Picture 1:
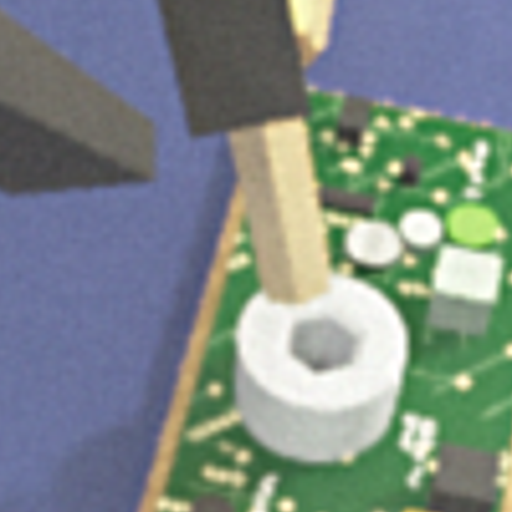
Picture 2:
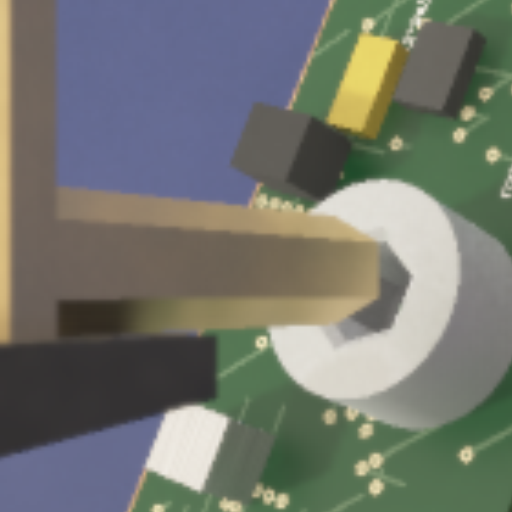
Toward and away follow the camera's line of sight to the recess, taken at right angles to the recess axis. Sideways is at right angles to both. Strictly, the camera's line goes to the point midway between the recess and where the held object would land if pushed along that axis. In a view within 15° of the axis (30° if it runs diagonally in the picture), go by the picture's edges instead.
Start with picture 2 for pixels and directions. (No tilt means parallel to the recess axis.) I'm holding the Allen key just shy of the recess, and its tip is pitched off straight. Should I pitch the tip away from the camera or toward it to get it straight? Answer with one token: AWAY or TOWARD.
TOWARD
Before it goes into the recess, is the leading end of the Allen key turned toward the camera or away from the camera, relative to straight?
away
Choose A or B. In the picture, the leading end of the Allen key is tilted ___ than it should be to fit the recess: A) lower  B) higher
B
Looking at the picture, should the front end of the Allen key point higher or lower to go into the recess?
lower
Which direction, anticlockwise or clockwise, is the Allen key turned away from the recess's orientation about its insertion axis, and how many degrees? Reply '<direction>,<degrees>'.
anticlockwise,16
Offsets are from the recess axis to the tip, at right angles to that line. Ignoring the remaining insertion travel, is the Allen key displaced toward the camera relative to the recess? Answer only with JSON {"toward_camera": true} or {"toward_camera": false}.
{"toward_camera": true}
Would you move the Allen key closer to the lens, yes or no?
No
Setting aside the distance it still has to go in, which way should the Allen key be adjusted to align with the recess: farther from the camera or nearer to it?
Farther
